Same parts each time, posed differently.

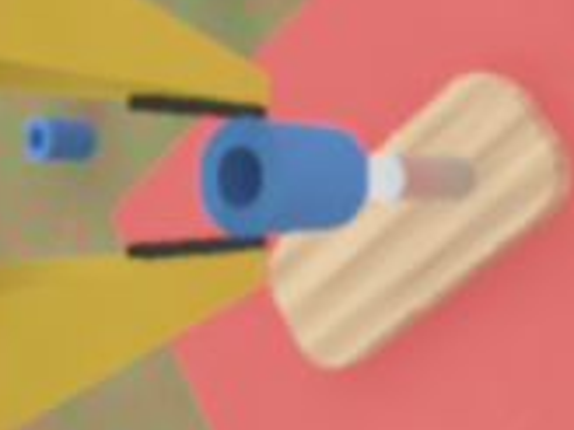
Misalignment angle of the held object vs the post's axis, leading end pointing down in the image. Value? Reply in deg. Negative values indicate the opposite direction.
0.0
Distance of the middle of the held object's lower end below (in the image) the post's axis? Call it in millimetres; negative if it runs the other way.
0.0
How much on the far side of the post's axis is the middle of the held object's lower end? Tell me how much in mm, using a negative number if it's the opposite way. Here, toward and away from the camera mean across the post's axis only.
0.0
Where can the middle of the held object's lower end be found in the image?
(328, 177)
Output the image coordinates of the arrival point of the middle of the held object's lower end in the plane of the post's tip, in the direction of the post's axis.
(383, 177)
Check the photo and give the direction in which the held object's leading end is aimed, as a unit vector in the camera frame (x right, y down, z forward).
[0.54, 0.00, 0.84]

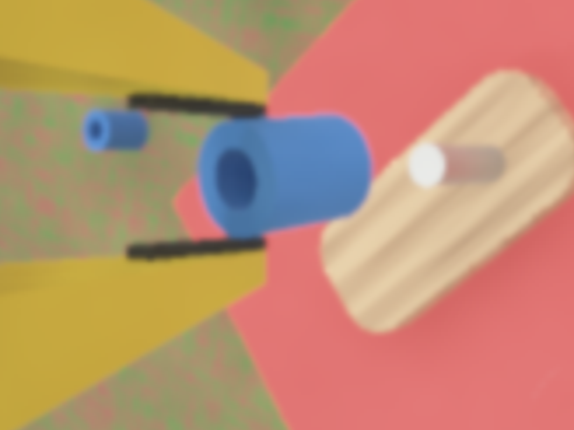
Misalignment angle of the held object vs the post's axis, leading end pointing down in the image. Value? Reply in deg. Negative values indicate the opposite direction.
-4.4
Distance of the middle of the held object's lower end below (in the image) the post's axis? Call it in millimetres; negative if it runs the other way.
-0.2
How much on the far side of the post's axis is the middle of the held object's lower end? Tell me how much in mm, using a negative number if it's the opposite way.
-9.1
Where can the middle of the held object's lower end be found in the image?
(333, 166)
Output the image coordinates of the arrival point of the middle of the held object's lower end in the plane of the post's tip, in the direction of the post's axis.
(462, 163)
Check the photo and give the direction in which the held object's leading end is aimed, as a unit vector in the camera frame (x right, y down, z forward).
[0.62, -0.10, 0.78]

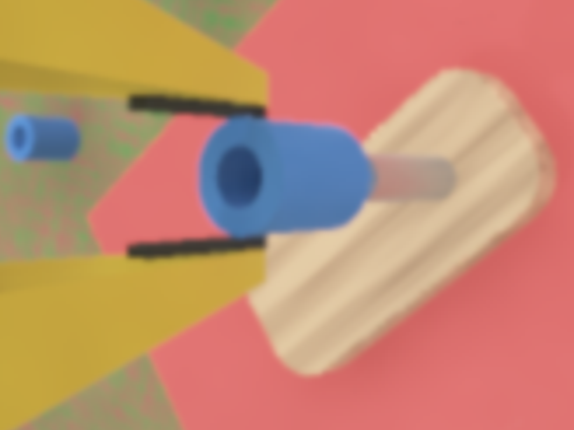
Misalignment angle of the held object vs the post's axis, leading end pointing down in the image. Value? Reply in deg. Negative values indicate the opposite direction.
0.0
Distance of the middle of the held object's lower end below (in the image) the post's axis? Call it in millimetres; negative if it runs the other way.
-0.1
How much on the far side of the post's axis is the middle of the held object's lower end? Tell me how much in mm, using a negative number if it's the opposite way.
0.1
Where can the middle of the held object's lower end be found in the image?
(328, 177)
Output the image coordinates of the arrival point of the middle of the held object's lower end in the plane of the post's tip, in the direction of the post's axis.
(356, 177)
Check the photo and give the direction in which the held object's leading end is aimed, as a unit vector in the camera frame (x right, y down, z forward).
[0.55, 0.00, 0.84]

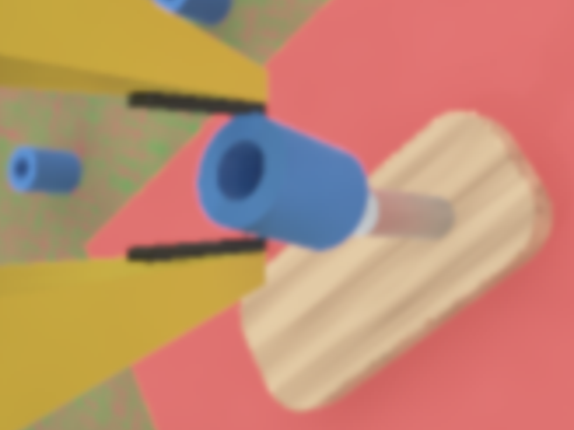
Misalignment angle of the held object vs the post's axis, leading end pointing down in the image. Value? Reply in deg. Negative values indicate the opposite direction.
8.3
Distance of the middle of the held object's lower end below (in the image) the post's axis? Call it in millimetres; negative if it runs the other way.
-1.5
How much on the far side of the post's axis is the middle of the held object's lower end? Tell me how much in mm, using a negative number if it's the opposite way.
-1.5
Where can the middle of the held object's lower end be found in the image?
(326, 199)
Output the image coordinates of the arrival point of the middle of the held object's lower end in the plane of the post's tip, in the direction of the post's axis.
(364, 203)
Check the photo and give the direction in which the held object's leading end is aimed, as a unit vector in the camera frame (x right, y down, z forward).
[0.52, 0.23, 0.82]

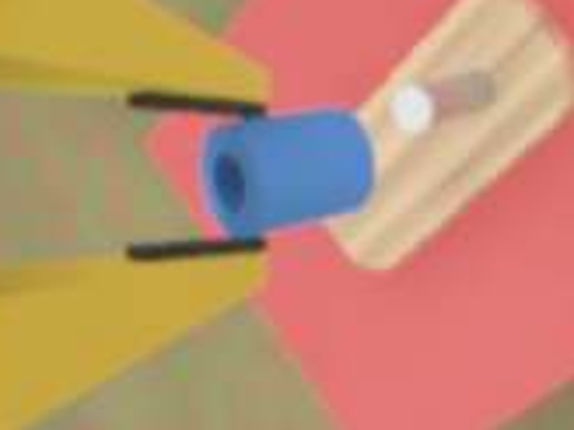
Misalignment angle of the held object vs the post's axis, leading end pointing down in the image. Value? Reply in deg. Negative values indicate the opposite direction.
5.2
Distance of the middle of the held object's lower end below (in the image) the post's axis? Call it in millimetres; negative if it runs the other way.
5.1
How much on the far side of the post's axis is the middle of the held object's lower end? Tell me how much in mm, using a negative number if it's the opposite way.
-4.7
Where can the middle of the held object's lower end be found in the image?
(342, 159)
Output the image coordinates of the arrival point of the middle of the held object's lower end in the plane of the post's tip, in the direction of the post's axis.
(438, 127)
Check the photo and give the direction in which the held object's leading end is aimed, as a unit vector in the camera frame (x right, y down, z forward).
[0.75, -0.18, 0.63]

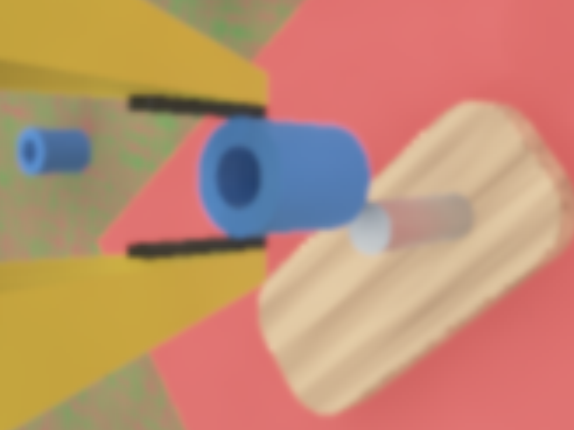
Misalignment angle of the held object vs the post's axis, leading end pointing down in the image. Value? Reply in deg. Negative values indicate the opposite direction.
2.0
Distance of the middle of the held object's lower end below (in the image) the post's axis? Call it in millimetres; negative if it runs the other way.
-9.3
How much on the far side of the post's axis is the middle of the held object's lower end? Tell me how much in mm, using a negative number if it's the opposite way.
5.2
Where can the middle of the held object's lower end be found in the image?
(329, 177)
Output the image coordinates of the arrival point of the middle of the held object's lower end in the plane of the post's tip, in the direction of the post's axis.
(340, 176)
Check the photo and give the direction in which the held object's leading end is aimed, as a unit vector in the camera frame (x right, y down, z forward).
[0.57, 0.00, 0.82]

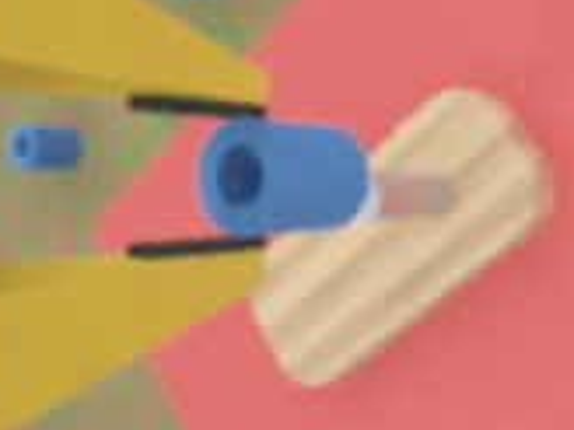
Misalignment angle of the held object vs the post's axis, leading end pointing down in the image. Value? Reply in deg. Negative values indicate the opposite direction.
0.0
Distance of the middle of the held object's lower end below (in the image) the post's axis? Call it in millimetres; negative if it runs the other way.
-3.6
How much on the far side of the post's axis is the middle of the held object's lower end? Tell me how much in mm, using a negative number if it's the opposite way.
-1.6
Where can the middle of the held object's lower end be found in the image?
(328, 177)
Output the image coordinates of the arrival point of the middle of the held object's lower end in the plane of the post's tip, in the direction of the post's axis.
(366, 177)
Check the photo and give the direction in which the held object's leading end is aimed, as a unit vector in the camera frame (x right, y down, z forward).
[0.54, 0.00, 0.84]

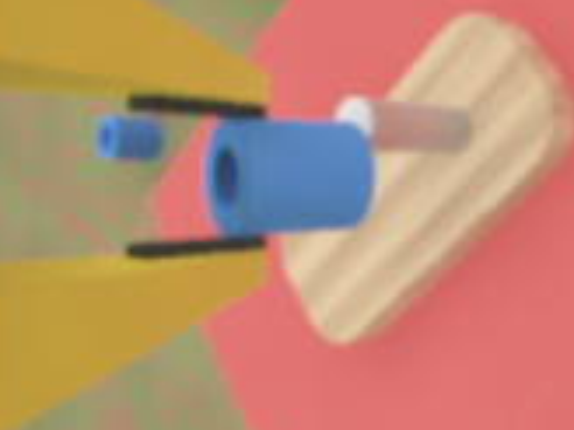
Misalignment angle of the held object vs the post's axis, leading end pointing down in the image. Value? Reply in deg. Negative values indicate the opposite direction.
-1.5
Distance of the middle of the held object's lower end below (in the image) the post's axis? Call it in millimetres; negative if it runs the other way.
8.7
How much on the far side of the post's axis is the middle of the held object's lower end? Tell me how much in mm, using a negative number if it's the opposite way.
-3.8
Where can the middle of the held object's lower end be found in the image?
(347, 175)
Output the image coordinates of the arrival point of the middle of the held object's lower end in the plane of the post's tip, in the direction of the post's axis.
(367, 175)
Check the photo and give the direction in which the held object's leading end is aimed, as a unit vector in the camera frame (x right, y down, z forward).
[0.81, -0.02, 0.58]
